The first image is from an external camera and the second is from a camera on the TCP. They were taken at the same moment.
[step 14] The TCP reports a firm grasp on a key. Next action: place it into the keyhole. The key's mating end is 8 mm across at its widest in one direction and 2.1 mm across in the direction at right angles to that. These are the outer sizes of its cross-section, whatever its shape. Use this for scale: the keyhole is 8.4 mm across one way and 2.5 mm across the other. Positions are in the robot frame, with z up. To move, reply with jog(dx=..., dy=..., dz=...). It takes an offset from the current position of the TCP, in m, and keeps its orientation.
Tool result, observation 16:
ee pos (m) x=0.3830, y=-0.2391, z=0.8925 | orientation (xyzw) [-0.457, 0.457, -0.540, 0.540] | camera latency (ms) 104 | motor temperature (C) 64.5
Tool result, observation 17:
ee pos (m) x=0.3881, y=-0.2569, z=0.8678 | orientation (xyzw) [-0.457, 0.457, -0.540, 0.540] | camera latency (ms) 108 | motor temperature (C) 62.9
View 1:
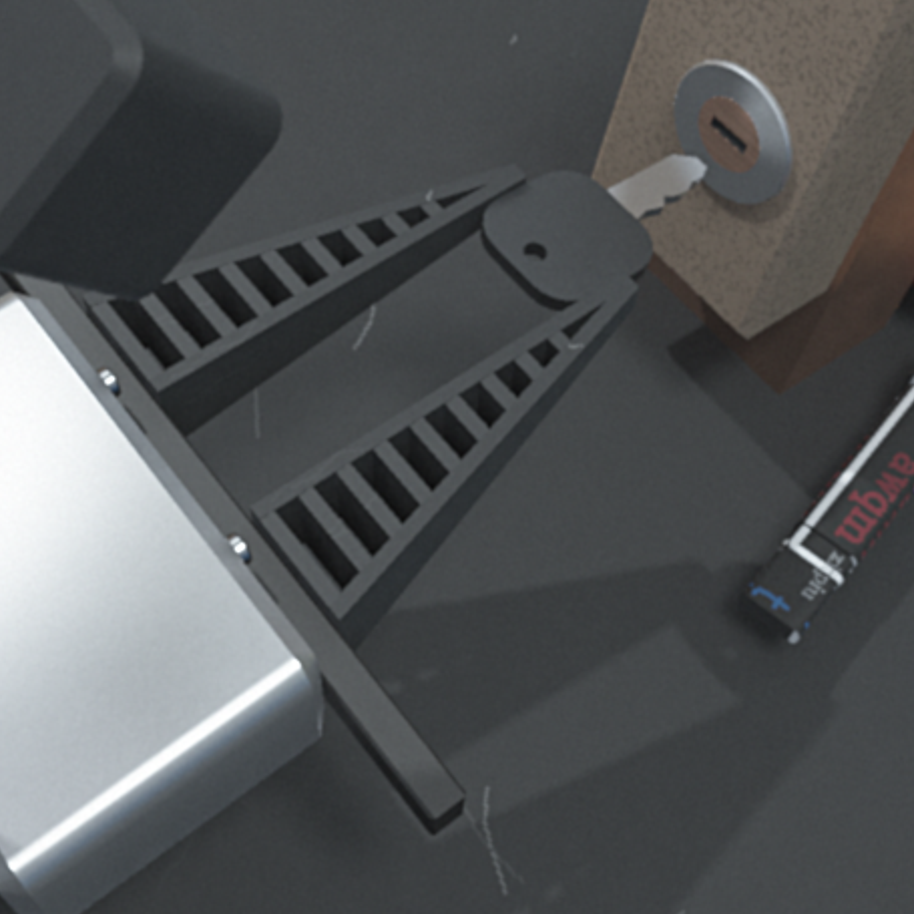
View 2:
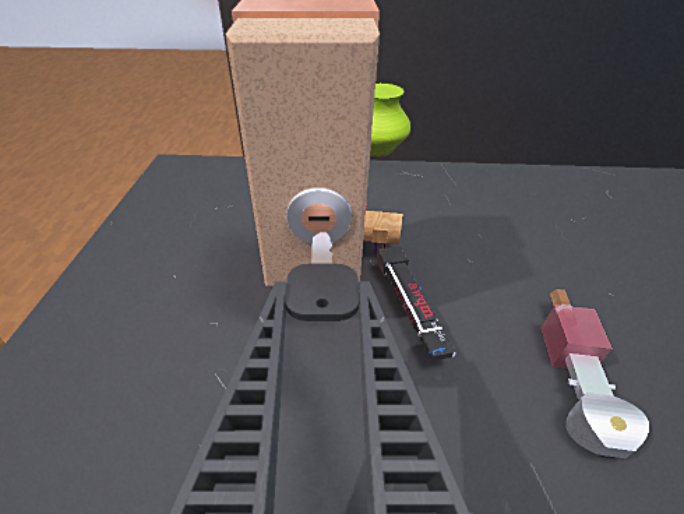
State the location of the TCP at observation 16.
x=0.3830, y=-0.2391, z=0.8925

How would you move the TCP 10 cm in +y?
jog(dx=0.0000, dy=0.1000, dz=0.0000)

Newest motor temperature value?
62.9 C
